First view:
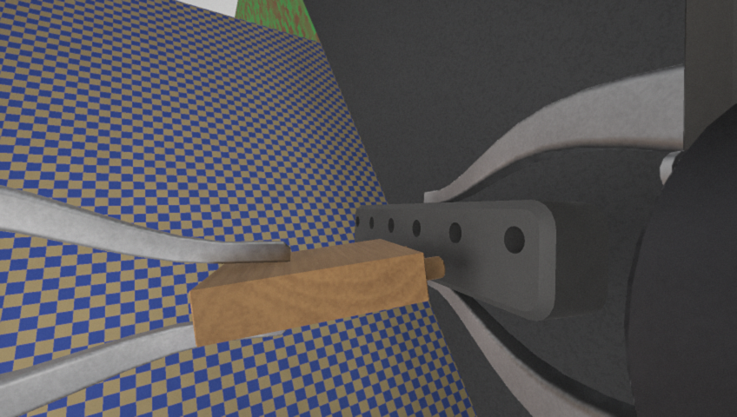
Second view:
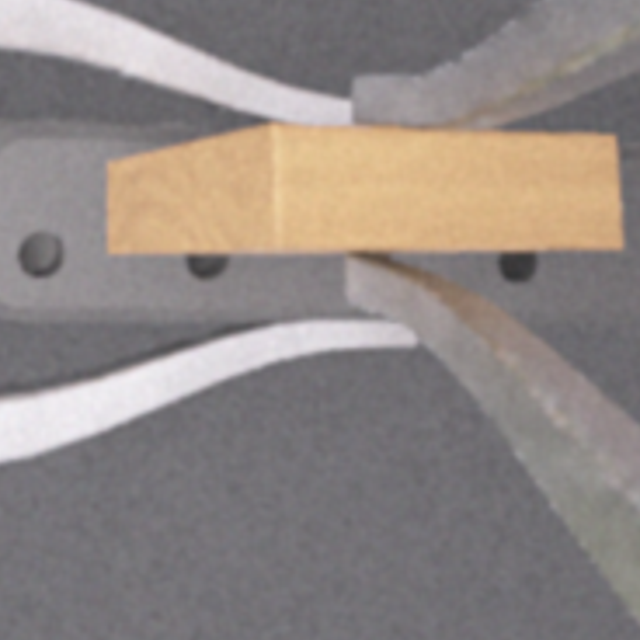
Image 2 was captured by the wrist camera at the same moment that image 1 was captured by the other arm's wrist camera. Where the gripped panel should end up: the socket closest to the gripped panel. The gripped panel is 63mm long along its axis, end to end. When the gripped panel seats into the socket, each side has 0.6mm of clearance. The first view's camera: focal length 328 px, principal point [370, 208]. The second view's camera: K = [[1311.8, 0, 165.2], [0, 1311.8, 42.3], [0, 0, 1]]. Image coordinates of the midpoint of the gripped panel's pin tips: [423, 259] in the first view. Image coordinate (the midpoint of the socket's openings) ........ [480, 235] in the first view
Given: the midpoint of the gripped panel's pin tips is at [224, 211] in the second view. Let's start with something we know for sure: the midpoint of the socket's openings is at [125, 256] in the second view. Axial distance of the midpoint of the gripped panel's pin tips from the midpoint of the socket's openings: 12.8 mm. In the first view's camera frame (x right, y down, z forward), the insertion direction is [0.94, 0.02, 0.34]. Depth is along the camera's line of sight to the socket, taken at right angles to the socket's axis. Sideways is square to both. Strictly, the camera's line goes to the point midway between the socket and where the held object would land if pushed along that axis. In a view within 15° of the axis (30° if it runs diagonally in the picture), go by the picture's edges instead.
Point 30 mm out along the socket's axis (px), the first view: [389, 236]
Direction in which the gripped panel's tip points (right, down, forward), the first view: [0.97, -0.12, 0.23]
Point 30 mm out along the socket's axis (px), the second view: [171, 286]
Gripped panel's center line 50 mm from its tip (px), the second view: [395, 194]
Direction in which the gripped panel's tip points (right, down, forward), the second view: [-0.35, 0.16, 0.92]
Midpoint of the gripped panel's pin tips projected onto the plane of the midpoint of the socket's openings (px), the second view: [202, 203]
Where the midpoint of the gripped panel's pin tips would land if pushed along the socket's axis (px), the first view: [456, 258]

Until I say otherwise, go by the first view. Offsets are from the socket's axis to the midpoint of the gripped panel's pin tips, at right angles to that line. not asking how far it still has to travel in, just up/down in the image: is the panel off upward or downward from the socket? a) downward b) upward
a

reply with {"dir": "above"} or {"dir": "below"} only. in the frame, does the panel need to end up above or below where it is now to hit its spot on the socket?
{"dir": "above"}

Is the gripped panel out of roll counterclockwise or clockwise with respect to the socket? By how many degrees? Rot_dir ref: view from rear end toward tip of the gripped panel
Counterclockwise, 1°

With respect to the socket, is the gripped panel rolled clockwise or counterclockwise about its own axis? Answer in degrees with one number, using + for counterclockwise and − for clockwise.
1

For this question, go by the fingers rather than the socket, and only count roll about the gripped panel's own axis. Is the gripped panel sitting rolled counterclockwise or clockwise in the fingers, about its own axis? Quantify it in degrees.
0°

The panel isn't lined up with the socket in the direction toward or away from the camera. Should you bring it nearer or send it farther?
Nearer

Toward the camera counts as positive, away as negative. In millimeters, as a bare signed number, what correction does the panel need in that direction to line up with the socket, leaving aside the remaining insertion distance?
13.0

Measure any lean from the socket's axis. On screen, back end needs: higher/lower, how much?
Higher, 7°

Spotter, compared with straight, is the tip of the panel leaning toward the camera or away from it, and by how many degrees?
Toward the camera, 8°

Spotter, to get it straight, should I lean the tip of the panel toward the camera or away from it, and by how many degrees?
Away from the camera, 8°
